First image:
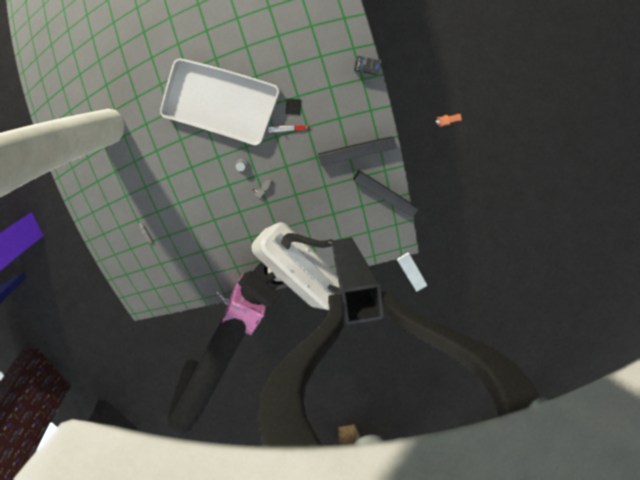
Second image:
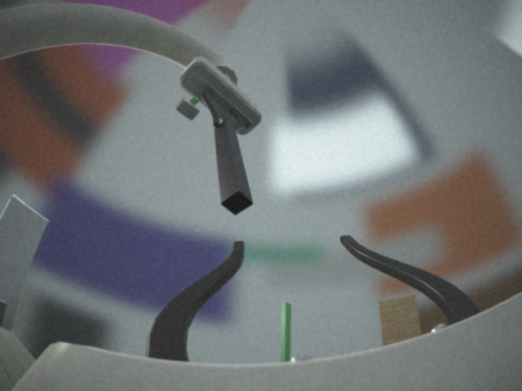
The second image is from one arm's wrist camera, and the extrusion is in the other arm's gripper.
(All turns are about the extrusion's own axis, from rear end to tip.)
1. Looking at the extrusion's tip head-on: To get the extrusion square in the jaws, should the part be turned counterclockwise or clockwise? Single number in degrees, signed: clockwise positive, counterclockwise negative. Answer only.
-7

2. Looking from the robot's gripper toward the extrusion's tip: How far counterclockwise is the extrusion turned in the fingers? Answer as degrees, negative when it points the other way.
7

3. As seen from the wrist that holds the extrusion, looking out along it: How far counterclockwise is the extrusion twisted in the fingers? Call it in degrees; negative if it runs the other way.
7
